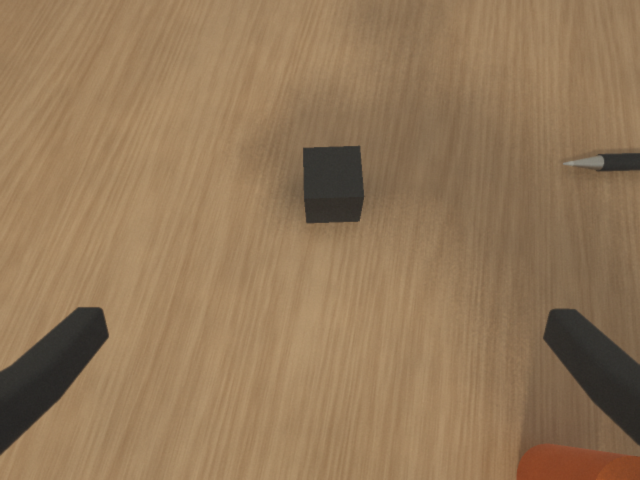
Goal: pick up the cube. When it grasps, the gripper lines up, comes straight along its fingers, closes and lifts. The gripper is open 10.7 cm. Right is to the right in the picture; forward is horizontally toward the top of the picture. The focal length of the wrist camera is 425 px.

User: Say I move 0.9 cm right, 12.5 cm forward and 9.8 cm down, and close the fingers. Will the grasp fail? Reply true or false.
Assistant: true

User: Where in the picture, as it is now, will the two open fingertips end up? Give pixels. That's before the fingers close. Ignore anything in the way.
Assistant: (245, 135) and (434, 135)

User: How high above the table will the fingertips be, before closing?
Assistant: 3.0 cm

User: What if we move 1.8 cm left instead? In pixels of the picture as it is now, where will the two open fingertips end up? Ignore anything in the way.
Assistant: (35, 323) and (471, 325)
